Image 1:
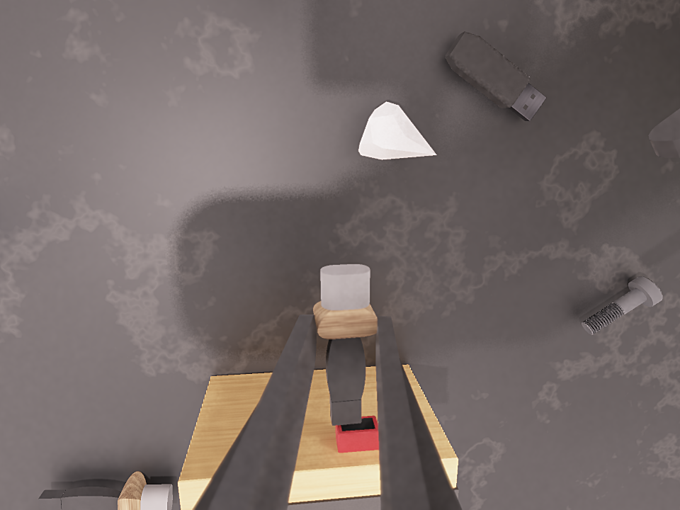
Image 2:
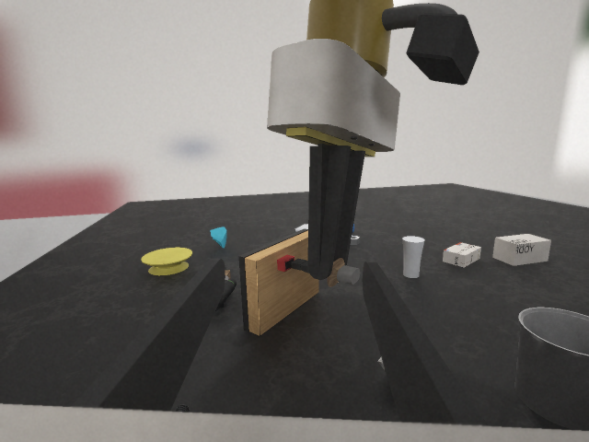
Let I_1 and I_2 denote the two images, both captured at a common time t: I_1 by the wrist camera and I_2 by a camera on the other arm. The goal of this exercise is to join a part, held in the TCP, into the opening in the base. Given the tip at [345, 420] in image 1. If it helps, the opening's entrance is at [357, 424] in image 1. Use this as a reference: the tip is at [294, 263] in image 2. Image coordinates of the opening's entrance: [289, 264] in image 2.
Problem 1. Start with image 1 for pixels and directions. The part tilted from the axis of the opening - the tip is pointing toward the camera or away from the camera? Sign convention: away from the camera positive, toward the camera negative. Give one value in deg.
+2

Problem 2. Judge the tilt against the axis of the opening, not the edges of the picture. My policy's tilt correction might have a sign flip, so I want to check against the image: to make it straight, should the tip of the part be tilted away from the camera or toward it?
The tip should be tilted toward the camera.

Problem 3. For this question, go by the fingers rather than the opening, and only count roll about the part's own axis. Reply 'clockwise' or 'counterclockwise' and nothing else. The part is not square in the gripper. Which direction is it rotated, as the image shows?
counterclockwise

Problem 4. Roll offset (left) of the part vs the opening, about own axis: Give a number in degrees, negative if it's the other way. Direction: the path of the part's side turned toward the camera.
-2
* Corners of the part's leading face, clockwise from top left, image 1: [330, 416], [358, 414], [360, 423], [332, 425]
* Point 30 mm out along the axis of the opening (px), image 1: [358, 352]
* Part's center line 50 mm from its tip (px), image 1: [345, 297]
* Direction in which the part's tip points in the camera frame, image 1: [0.01, 0.96, 0.29]
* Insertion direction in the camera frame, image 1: [0.00, 0.96, 0.26]
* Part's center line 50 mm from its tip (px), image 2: [344, 273]
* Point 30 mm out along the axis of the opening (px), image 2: [318, 271]
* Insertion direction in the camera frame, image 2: [-0.80, -0.12, 0.58]
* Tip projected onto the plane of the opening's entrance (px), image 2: [292, 262]
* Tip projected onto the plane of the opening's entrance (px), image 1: [345, 424]
